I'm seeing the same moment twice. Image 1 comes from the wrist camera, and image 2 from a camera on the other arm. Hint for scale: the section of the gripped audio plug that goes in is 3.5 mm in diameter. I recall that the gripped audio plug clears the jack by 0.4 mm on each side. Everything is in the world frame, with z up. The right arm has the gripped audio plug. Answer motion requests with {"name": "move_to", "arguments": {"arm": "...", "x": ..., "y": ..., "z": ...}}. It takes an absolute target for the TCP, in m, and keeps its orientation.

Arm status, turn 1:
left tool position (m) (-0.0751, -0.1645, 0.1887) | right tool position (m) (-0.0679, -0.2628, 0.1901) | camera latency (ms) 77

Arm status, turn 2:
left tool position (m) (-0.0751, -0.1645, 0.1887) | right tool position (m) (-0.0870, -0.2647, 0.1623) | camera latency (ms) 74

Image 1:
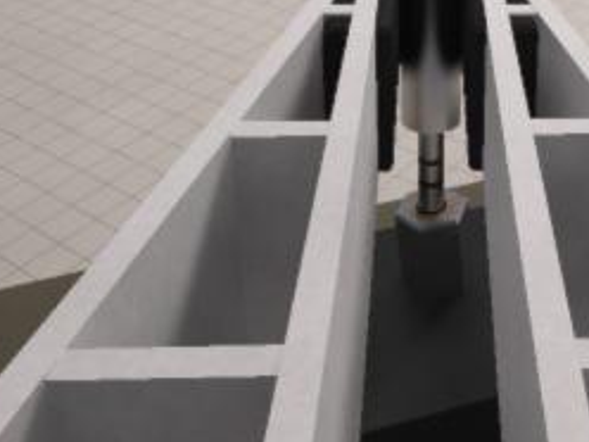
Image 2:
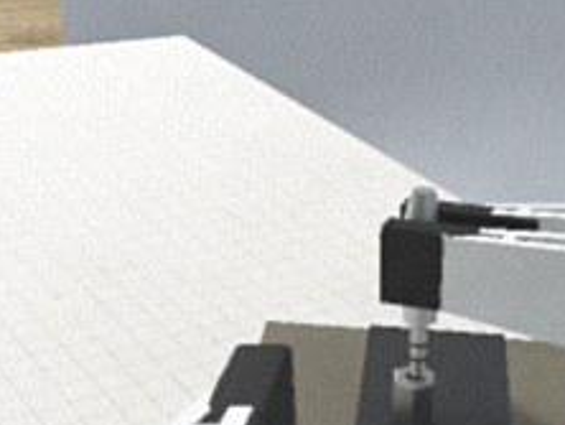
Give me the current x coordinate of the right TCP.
-0.0870
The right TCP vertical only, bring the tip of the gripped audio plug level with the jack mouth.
{"name": "move_to", "arguments": {"arm": "right", "x": -0.0870, "y": -0.2647, "z": 0.1620}}
